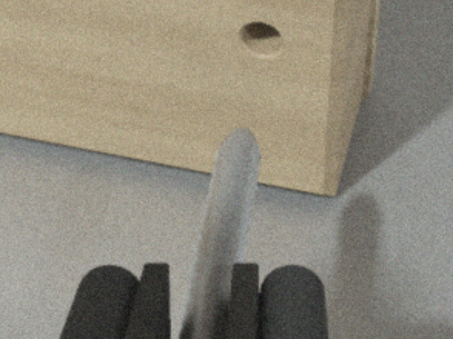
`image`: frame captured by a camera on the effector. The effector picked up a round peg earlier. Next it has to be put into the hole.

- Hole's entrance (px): x=261, y=40
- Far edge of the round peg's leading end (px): x=239, y=144
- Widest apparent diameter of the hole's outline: 42 px
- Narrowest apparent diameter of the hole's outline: 31 px
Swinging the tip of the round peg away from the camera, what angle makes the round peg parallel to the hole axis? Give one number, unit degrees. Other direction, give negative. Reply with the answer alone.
-2
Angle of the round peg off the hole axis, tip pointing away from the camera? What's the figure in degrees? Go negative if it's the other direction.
2
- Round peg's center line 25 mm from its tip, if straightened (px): x=174, y=319
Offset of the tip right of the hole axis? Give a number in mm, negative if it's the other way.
2
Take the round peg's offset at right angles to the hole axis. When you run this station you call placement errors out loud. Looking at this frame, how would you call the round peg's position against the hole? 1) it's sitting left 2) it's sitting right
2
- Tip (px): x=242, y=136
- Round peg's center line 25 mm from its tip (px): x=207, y=324
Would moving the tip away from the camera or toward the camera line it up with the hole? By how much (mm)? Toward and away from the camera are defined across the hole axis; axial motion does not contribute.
Away, 1 mm
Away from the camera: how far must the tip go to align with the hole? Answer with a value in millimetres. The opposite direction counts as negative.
1
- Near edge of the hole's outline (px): x=266, y=25
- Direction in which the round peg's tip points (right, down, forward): [0.10, -0.60, 0.79]
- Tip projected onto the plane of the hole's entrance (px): x=277, y=42
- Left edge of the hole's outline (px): x=241, y=32
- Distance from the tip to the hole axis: 2 mm
